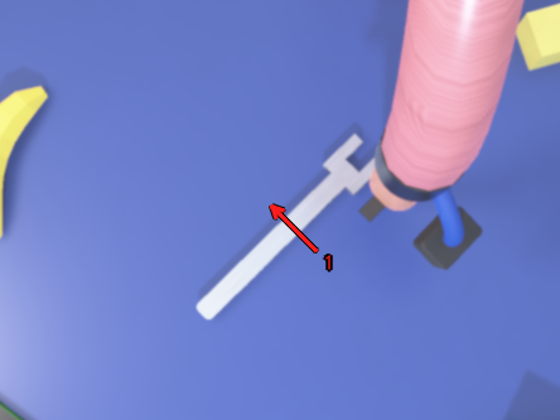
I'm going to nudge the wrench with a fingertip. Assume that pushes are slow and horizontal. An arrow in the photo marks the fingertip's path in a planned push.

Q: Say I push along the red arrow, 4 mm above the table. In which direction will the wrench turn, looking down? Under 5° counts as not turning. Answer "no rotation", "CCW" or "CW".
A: CW
